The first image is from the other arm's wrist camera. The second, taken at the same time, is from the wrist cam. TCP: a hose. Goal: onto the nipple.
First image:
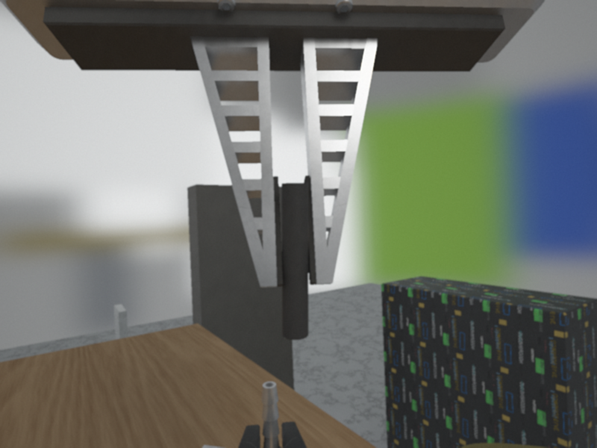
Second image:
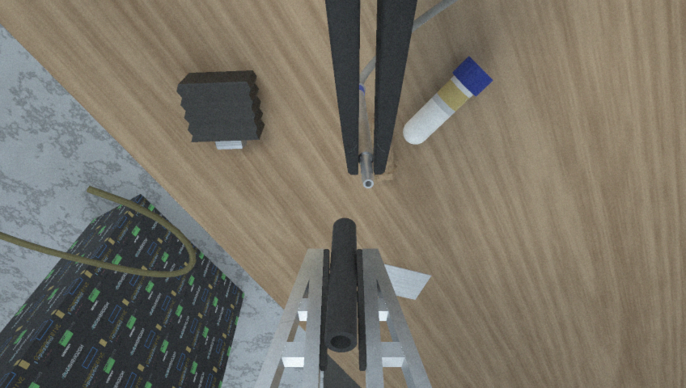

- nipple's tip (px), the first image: [269, 384]
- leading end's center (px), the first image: [295, 335]
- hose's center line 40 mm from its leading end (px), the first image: [294, 190]
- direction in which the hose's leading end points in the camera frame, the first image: [0.00, 1.00, 0.04]
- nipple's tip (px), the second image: [368, 183]
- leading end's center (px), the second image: [344, 226]
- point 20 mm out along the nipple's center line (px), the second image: [372, 221]
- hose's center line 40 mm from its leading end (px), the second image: [341, 334]
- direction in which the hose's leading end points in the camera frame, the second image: [0.02, -0.54, 0.84]
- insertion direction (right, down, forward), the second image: [0.00, -0.53, 0.85]
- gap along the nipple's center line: 7.8 mm
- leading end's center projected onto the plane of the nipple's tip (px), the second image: [344, 212]
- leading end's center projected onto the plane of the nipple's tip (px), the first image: [296, 363]

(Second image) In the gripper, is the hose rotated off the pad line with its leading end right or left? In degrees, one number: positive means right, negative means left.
1.4

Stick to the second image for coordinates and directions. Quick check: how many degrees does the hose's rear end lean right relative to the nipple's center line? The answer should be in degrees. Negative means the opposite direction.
-1.5

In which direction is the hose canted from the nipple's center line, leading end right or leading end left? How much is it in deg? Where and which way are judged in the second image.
right, 1.5°

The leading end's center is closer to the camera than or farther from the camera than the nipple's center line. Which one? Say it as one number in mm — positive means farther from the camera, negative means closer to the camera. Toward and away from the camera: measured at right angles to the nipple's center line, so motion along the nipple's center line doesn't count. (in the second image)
10.4

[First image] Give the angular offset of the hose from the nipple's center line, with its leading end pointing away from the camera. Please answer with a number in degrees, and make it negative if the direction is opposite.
-0.6

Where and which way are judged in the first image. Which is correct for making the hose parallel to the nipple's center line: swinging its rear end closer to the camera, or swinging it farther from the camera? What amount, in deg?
closer, 0.6°
